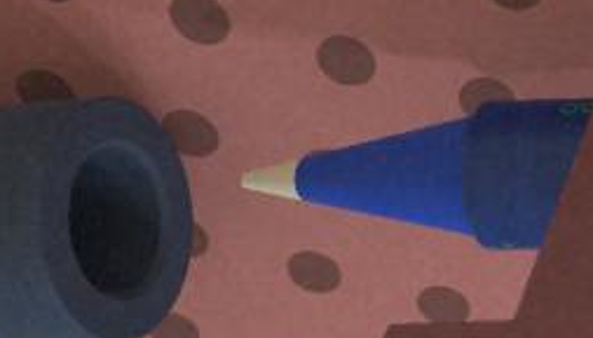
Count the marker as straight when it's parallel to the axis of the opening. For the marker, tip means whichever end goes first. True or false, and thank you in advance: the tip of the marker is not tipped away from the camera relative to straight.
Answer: False
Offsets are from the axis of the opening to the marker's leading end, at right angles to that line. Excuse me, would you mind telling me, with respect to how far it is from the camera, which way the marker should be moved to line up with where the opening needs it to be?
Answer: Farther from the camera
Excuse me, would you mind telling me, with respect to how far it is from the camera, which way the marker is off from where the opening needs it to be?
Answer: Too near the camera
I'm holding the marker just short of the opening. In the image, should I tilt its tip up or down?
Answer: Down
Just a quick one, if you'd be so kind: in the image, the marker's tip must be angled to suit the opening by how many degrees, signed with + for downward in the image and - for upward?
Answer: +3°
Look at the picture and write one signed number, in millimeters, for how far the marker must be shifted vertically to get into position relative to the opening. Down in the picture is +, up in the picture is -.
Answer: +3.6 mm
